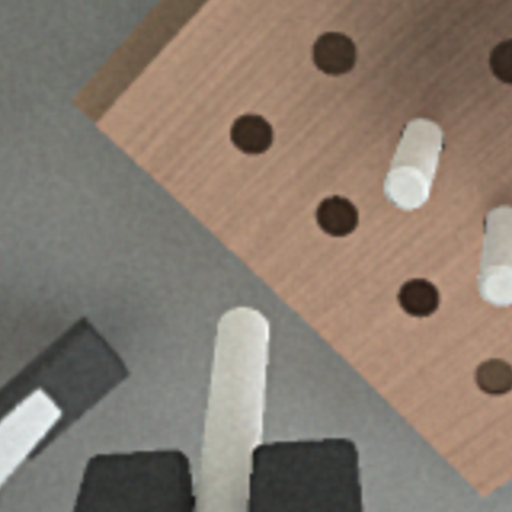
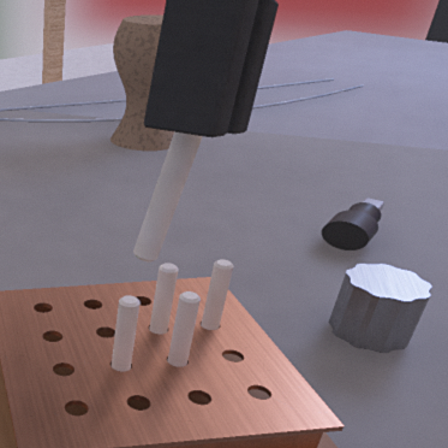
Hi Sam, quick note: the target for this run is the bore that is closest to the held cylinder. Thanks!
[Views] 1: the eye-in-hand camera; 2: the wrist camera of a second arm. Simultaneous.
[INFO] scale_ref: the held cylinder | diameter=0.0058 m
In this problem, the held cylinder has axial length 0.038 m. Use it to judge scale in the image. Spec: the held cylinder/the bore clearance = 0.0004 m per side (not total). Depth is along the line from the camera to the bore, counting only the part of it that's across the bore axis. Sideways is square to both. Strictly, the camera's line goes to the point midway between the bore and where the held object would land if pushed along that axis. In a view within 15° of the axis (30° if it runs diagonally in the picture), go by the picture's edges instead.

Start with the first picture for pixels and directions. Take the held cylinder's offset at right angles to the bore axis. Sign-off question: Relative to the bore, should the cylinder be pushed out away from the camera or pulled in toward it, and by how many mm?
Out away from the camera, 1.0 mm

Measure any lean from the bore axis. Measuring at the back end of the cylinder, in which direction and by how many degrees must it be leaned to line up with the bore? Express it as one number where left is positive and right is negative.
+12°

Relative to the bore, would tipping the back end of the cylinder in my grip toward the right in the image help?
No

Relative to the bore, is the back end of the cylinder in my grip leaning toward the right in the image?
Yes

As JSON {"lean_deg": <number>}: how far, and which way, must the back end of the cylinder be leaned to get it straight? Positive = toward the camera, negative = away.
{"lean_deg": 3}

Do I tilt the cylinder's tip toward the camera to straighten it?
No.

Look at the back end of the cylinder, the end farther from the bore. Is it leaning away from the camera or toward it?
Away

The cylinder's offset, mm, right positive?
-4.5 mm
